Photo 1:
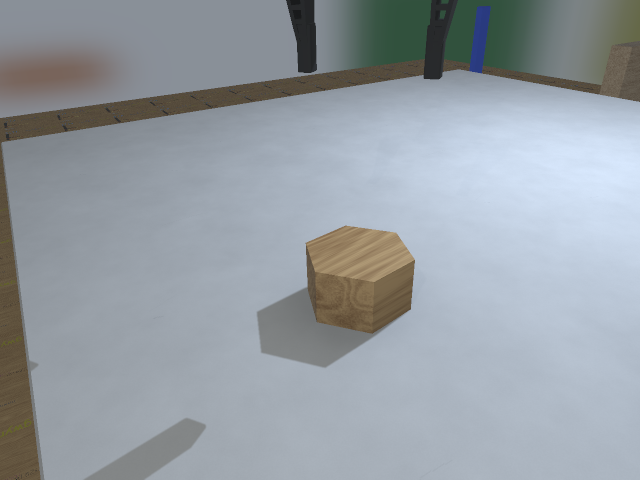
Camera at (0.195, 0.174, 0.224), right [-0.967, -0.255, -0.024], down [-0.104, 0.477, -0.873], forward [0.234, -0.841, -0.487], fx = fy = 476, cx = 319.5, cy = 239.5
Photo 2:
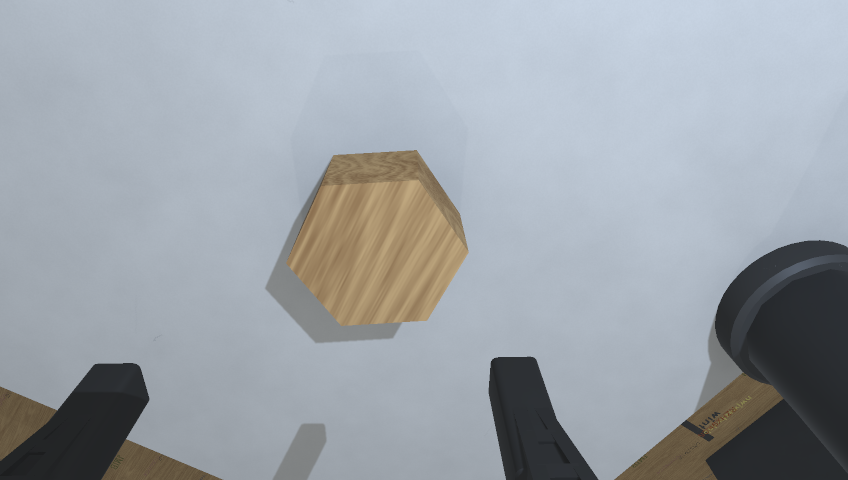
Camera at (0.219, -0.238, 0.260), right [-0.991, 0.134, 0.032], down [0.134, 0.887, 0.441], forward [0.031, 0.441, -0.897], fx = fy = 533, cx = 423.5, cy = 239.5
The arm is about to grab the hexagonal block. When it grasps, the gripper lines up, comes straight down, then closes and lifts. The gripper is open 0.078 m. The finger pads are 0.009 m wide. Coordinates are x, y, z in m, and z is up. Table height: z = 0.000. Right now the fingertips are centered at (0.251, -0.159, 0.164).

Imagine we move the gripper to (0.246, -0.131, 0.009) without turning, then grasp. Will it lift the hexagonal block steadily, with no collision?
No.

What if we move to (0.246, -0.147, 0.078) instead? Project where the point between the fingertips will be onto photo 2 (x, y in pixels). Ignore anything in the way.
(372, 249)

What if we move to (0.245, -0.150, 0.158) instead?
(352, 388)

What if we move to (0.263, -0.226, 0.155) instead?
(187, 79)

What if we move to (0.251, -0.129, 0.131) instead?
(356, 383)
